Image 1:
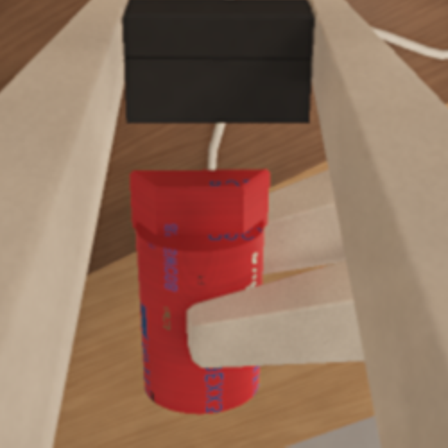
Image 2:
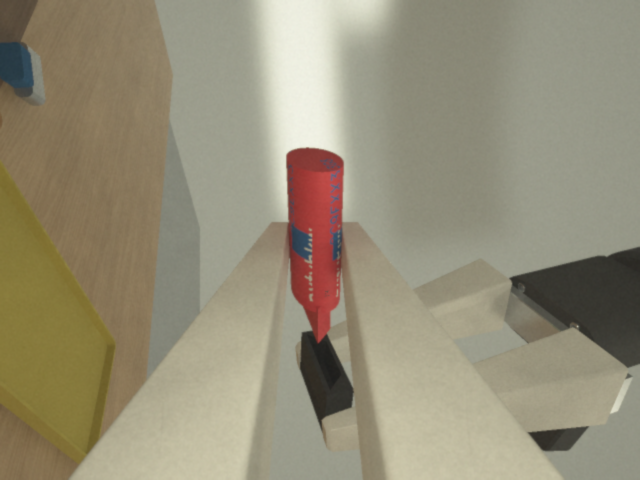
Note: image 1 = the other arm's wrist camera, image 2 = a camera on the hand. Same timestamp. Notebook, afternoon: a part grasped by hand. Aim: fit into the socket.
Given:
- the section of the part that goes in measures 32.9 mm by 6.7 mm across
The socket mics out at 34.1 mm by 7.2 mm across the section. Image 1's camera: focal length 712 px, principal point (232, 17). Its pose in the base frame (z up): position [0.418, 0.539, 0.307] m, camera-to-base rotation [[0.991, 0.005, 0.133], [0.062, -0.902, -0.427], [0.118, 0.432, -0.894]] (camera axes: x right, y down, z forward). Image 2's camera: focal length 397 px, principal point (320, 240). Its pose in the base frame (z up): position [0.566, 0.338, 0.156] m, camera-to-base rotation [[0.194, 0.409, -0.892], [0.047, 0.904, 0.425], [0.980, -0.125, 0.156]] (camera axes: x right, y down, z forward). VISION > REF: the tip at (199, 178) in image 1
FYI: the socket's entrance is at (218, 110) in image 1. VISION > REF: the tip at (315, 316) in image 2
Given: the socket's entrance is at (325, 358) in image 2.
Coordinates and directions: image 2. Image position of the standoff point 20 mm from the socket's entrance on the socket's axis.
(328, 320)
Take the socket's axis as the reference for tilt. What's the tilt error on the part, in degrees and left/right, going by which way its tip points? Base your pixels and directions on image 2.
3° right
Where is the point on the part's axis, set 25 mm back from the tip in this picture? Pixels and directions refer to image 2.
(314, 264)
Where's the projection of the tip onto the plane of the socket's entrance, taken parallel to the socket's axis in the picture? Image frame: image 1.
(199, 101)
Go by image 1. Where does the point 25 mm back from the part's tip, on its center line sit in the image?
(200, 263)
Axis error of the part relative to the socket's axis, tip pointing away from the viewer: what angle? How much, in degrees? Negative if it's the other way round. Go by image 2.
1
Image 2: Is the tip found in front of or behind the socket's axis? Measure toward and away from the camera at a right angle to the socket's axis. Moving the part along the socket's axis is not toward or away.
behind
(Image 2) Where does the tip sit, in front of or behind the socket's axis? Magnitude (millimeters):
2 mm behind
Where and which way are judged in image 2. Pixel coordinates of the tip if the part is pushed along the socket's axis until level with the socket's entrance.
(312, 353)
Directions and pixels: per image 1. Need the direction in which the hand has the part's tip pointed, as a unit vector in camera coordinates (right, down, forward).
[0.01, -0.92, -0.40]
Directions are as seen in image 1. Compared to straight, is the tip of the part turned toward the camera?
Yes
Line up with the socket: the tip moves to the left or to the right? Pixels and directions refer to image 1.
right
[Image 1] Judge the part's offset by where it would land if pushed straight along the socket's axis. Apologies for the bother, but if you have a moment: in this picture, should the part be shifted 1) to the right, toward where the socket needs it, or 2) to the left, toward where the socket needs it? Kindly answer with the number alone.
1
